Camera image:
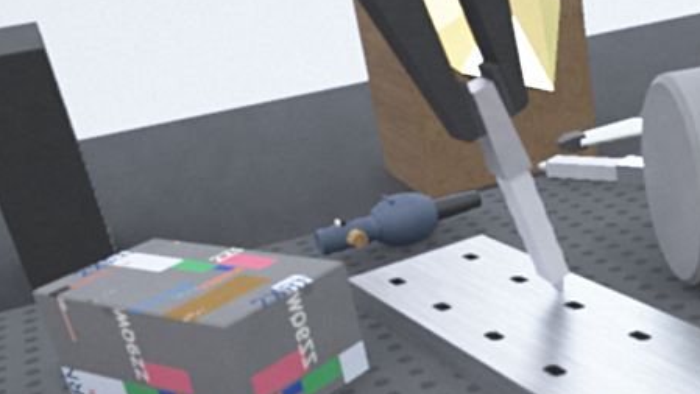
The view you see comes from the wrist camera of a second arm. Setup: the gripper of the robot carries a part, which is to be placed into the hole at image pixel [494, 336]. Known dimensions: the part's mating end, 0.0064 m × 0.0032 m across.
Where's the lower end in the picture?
(560,291)
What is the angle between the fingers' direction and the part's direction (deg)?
0.0°
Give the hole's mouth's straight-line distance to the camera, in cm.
28.7 cm
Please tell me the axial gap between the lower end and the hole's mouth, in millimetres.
0.4 mm
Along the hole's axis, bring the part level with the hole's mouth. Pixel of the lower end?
(560,292)
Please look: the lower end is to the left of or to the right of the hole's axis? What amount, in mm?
Right, 20.5 mm
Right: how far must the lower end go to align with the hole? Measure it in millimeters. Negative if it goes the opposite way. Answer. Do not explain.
-20.5
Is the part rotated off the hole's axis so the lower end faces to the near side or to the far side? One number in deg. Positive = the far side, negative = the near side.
8.0
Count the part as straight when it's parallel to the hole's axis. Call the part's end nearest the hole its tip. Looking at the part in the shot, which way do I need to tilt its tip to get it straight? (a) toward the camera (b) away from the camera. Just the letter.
a
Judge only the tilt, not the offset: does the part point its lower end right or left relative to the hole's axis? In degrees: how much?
Right, 13.4°
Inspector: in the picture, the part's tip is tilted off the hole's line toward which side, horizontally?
Right
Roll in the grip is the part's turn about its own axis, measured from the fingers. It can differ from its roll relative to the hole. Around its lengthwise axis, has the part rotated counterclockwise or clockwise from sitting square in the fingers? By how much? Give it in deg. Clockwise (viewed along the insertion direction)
Can't tell exactly from this view: somewhere between 26.0° clockwise and 8.0° counterclockwise. A closer look or another angle would help.
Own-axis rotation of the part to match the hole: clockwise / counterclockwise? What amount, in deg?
Can't tell exactly from this view: somewhere between 20.0° clockwise and 14.0° counterclockwise. I'd look again from closer, or from another side.
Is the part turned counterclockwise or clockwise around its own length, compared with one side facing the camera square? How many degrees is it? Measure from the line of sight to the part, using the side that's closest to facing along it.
Hard to tell from this view: somewhere between 1.0° clockwise and 33.0° counterclockwise. I'd look again from closer, or from another side.
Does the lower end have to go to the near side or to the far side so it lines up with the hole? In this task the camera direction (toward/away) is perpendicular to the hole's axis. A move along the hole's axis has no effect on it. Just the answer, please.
Near side
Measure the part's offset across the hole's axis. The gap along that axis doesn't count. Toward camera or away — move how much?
24.3 mm toward the camera.
